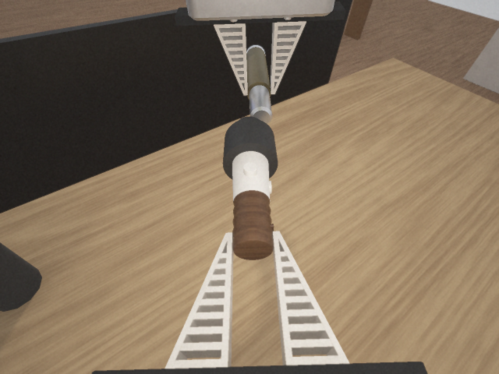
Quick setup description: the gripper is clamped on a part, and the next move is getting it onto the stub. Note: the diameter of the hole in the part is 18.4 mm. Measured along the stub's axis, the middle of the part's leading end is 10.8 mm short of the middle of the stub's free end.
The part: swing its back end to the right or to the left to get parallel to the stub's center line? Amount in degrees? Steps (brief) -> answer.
Leading end at x=249, y=129
50 mm back along its center line: x=250, y=177
If it were straight, that would be at x=250, y=177
The difference has a component of 0.0 px to the left
At about 1.67 px/mm, that's 0.0 / 1.67 = 0.0 mm
Its back end leans asin(0.0 / 50) = 0° that way
=> 0 degrees

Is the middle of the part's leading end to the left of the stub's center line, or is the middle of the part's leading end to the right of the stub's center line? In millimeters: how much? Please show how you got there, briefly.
Leading end at x=249, y=129, stub at x=261, y=118
Gap along the axis ≈ 10.8 mm
Pushed straight on, it lands at x=248, y=121
Its miss has a component of 12.6 px to the left
Scale that way ≈ 1.32 px/mm
Offset = 12.6 / 1.32 = 9.5 mm
=> Left, 9.5 mm

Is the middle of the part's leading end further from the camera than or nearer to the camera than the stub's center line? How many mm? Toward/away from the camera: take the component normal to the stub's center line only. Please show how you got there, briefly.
Leading end at x=249, y=129, stub at x=261, y=118
Gap along the axis ≈ 10.8 mm
Pushed straight on, it lands at x=248, y=121
Its miss has a component of 2.2 px further from the camera
Scale that way ≈ 1.15 px/mm
Offset = 2.2 / 1.15 = 1.9 mm
=> Further, 1.9 mm
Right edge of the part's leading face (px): x=264, y=128
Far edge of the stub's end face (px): x=261, y=125
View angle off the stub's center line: 32 degrees
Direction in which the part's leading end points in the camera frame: [-0.02, -0.73, 0.68]
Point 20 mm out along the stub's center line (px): x=262, y=133
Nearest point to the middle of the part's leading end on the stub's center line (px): x=262, y=126
